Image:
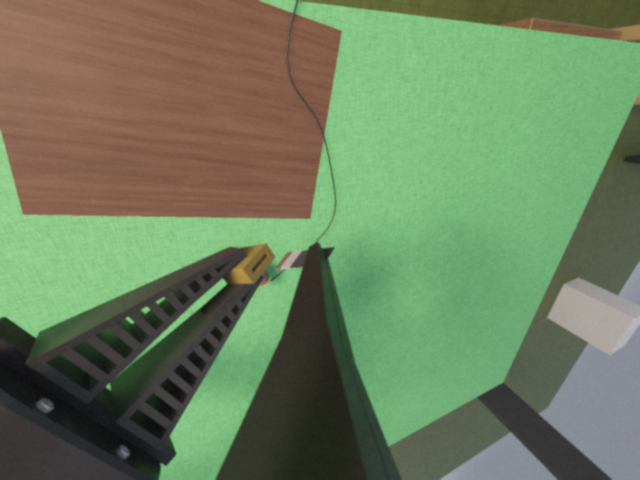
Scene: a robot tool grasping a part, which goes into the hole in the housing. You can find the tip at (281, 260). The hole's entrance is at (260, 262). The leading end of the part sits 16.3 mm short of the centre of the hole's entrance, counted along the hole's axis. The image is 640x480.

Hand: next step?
It's lined up and straight, so guide it straight in.
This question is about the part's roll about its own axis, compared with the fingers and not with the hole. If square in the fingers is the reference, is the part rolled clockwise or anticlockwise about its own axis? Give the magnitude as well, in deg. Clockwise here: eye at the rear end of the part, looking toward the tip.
0°
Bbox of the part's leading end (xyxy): [274, 251, 288, 269]
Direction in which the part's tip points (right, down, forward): [-0.78, 0.11, 0.61]
